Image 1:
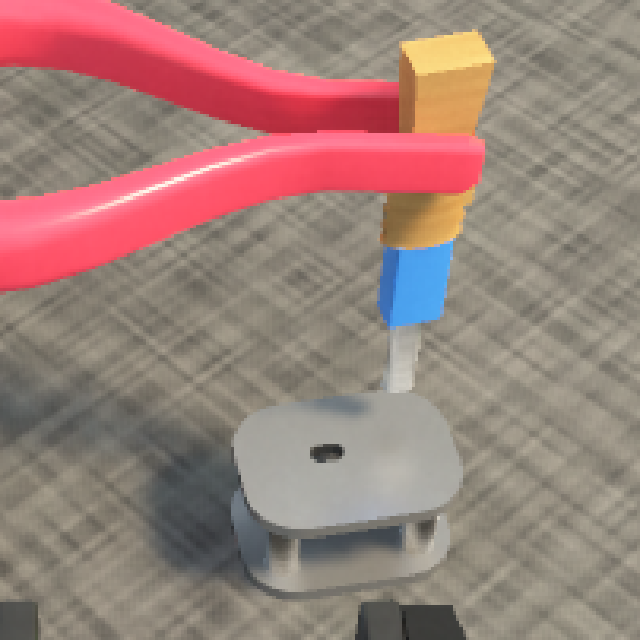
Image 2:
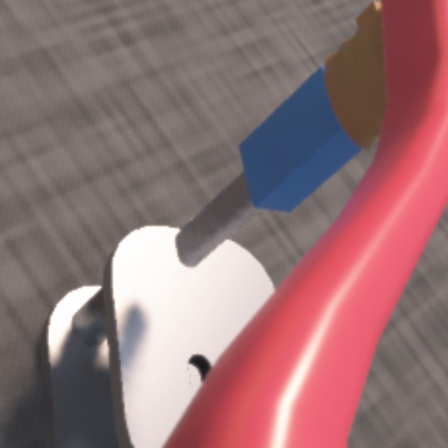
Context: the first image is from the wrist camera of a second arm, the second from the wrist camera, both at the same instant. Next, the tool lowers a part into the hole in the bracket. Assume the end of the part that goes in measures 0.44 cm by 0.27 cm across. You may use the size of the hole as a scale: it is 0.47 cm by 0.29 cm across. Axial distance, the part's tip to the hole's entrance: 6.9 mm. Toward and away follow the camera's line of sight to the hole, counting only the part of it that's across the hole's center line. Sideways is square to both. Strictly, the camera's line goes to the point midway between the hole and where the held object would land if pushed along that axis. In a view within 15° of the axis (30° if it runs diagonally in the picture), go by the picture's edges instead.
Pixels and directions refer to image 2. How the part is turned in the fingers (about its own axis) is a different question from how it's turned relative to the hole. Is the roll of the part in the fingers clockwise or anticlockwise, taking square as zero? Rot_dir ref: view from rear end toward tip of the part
anticlockwise
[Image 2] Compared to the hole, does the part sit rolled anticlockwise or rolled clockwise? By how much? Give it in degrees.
anticlockwise, 3.7°
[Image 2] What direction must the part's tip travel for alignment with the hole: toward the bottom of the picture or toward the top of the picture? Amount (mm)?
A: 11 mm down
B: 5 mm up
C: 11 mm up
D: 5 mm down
A
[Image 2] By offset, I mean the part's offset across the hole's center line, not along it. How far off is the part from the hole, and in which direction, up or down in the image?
11 mm up
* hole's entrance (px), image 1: (327, 452)
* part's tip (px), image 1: (397, 385)
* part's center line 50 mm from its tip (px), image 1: (439, 106)
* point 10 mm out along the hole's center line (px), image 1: (331, 406)
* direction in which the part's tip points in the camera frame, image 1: [0.03, 0.64, 0.76]
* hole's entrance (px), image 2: (201, 375)
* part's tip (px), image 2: (185, 250)
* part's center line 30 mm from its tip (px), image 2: (353, 96)
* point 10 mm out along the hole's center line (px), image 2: (252, 335)
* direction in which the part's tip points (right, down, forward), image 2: [-0.58, 0.59, 0.56]
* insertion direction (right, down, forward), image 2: [-0.58, 0.59, 0.56]
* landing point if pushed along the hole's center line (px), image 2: (153, 279)
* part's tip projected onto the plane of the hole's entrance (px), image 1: (393, 416)
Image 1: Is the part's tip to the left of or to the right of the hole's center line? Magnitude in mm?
right, 9 mm
